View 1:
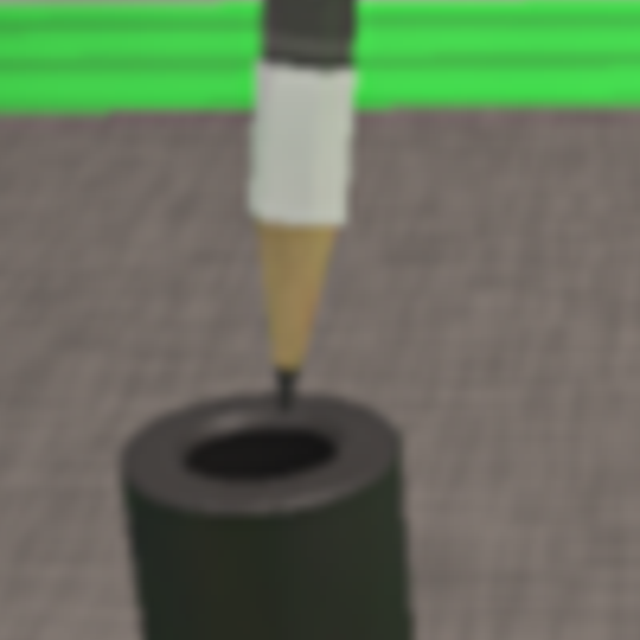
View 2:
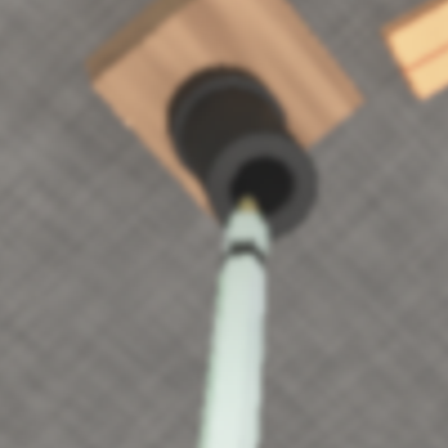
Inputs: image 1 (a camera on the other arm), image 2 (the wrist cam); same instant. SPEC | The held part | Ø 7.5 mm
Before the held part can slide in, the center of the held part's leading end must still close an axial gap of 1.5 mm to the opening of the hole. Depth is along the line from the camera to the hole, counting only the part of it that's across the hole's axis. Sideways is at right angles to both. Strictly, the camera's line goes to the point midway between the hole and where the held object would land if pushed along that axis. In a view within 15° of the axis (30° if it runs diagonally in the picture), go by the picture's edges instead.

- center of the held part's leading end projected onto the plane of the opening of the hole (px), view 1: [286, 429]
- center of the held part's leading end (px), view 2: [248, 196]
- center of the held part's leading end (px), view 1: [284, 412]
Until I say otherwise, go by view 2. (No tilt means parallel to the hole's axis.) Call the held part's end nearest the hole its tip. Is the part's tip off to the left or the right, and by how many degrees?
The right, 12°
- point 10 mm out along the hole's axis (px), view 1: [247, 324]
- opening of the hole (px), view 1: [259, 445]
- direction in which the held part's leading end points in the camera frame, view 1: [-0.10, 0.92, 0.38]
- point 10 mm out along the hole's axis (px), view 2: [274, 207]
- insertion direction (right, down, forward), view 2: [0.03, -0.50, 0.87]
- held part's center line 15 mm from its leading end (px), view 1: [296, 220]
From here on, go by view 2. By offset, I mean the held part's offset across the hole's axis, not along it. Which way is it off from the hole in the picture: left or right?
Left
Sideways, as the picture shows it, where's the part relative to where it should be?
Too far left
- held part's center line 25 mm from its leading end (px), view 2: [244, 252]
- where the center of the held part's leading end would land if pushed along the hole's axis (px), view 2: [246, 193]
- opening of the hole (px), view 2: [263, 188]
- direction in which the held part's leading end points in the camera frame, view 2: [0.24, -0.53, 0.81]
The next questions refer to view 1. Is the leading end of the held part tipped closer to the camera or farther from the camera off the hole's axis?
closer
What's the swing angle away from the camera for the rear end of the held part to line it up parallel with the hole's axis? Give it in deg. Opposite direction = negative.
-9
